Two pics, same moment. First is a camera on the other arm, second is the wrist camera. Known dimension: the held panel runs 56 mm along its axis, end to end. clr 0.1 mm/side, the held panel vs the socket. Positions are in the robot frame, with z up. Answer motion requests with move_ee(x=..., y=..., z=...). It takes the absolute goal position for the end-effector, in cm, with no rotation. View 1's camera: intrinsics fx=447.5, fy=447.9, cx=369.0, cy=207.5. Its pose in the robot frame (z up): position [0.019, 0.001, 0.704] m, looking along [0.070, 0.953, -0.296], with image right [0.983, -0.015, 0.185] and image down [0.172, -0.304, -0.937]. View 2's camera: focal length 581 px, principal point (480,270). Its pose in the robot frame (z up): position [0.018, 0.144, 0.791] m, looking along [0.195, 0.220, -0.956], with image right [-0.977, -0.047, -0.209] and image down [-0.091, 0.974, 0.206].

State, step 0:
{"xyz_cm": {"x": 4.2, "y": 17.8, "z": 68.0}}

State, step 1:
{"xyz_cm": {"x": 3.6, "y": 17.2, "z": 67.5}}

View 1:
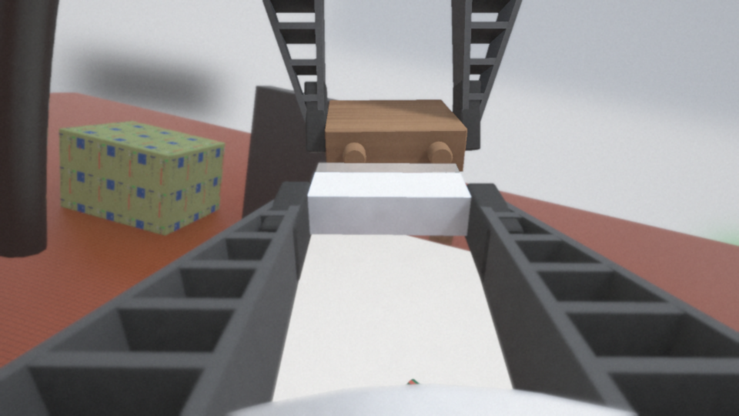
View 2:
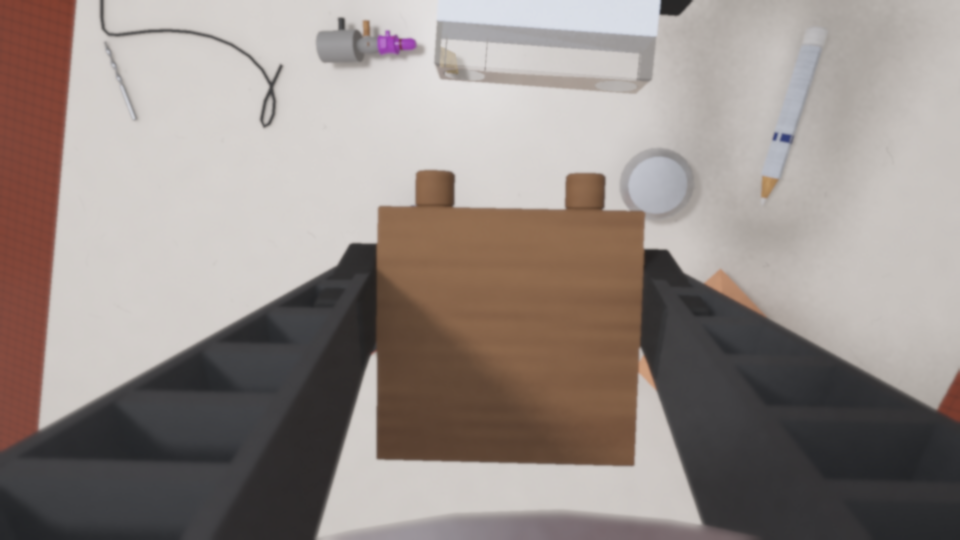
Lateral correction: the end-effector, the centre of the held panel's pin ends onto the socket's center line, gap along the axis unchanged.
move_ee(x=3.2, y=17.2, z=67.4)
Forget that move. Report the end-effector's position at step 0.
{"x": 4.2, "y": 17.8, "z": 68.0}
